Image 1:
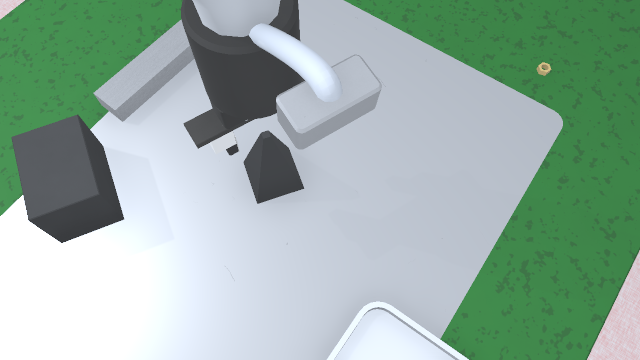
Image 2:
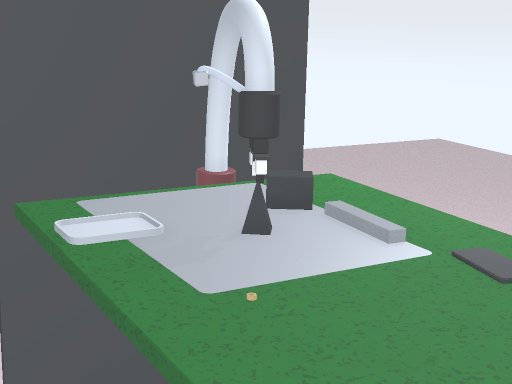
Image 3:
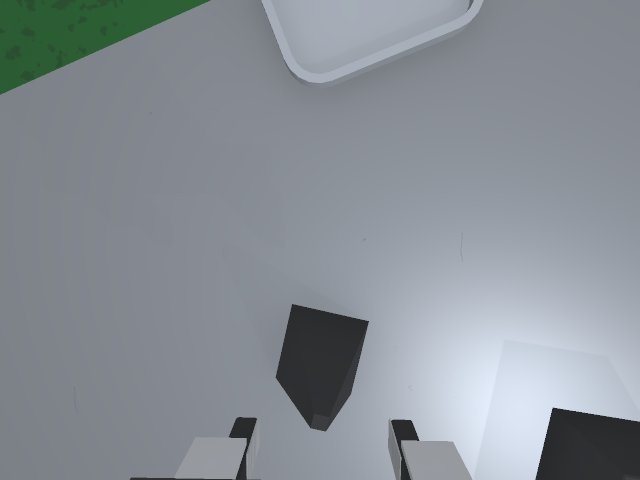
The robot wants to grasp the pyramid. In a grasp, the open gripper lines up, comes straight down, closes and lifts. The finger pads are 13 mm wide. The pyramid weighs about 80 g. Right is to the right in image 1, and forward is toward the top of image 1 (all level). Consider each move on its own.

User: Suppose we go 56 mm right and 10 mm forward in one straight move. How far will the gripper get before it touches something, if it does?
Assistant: All the way

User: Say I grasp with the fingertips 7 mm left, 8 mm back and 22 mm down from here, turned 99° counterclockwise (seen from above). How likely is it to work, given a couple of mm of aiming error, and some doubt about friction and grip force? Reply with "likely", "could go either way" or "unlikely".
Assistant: unlikely

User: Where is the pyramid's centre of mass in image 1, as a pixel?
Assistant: [271, 164]

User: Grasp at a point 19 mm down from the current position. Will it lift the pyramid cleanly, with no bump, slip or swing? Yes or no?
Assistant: Yes

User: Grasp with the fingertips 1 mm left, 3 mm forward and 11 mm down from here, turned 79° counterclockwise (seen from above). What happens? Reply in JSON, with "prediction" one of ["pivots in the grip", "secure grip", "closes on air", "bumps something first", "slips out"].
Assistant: {"prediction": "secure grip"}

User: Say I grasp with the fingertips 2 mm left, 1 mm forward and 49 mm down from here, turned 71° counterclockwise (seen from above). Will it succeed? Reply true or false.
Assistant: true
